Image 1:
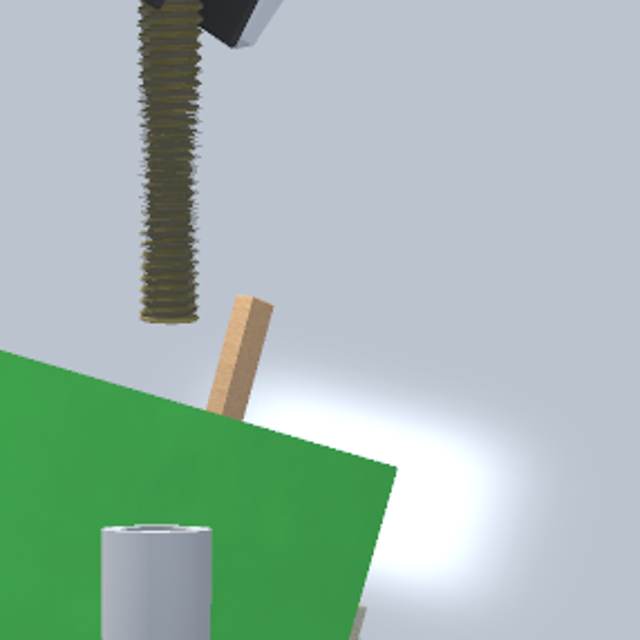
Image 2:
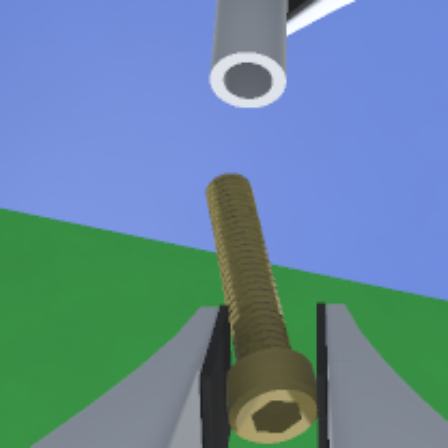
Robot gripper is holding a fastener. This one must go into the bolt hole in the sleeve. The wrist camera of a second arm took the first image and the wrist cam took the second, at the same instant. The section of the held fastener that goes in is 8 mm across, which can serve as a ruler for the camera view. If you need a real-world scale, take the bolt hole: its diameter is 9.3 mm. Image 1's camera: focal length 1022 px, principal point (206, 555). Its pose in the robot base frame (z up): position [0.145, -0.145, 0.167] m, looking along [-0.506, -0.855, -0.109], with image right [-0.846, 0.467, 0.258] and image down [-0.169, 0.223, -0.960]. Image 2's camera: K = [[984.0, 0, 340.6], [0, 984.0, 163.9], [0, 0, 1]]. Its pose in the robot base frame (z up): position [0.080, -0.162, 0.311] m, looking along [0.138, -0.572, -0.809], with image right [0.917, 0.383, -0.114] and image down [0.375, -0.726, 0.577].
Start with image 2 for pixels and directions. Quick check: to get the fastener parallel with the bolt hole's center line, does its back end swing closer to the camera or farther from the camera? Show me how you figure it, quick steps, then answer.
If it were straight, the fastener would be seen about 49° from end-on
It's seen about 39° from end-on
Its back end leans 49 - 39 = 10° closer to the camera, so its tip points farther from the camera
Final answer: farther

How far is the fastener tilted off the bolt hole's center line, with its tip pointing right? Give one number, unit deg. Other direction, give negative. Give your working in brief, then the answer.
Tip at (228, 190)
30 mm back along its center line: (255, 317)
If it were straight, that would be at (219, 343)
The difference has a component of 34.8 px right
At about 6.84 px/mm, that's 34.8 / 6.84 = 5.1 mm
Its back end leans asin(5.1 / 30) = 10° that way, so its tip points left
Final answer: -10

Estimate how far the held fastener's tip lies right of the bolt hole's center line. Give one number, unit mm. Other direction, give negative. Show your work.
Tip at (228, 190), bolt hole at (248, 81)
Gap along the axis ≈ 27.1 mm
Pushed straight in, it lands at (235, 80)
Its miss has a component of 12.7 px left
Scale that way ≈ 5.37 px/mm
Offset = 12.7 / 5.37 = 2.4 mm
Final answer: -2.4
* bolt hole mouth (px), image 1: (156, 528)
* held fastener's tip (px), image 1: (169, 320)
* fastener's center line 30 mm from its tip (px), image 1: (170, 66)
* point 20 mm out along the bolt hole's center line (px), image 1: (156, 374)
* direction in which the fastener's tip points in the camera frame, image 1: [-0.02, 0.94, 0.34]
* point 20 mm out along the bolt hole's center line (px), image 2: (244, 159)
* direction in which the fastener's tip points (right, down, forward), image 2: [-0.22, -0.60, 0.77]
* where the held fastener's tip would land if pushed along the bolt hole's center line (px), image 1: (169, 527)

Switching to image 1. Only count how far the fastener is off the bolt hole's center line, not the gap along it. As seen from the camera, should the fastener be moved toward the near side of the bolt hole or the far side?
near

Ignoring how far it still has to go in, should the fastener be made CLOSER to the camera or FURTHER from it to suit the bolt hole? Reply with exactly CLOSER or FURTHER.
CLOSER
